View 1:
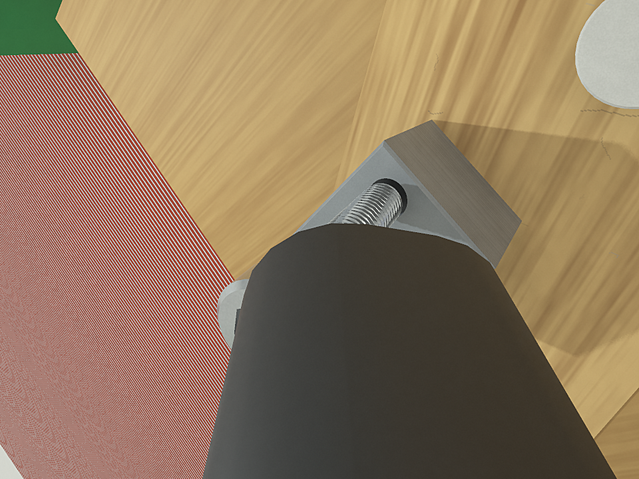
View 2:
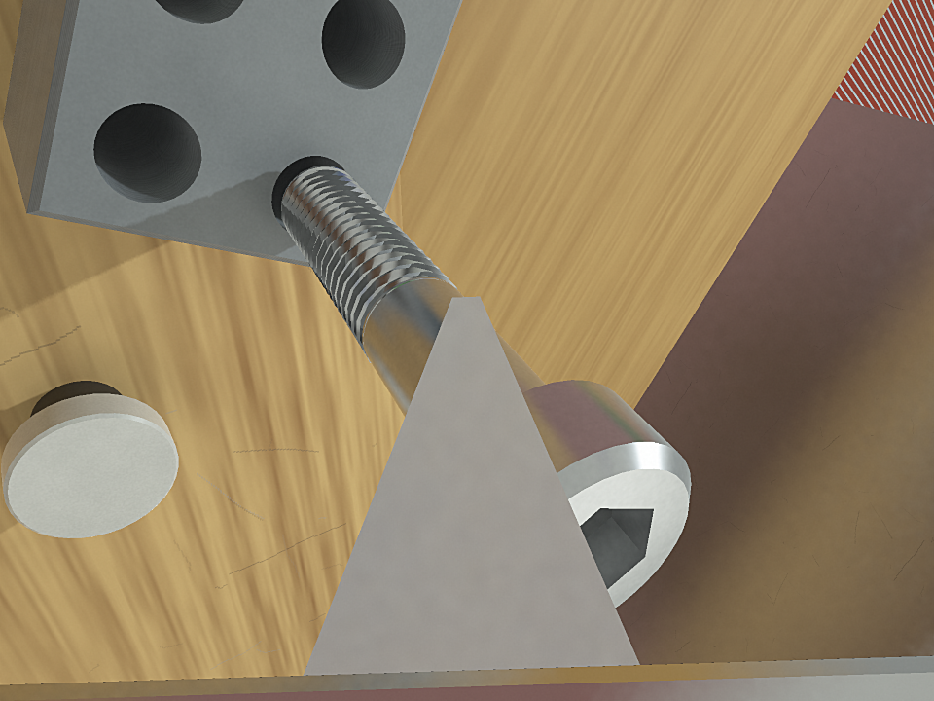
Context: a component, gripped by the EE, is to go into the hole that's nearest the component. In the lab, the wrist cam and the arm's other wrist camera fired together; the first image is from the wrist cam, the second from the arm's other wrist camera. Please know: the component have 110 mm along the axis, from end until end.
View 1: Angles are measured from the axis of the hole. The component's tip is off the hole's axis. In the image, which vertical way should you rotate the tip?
Down
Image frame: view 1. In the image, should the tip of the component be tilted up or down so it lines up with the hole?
down
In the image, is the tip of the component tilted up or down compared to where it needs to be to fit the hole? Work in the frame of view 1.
up
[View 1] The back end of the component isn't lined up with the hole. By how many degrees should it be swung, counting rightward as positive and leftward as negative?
-6°
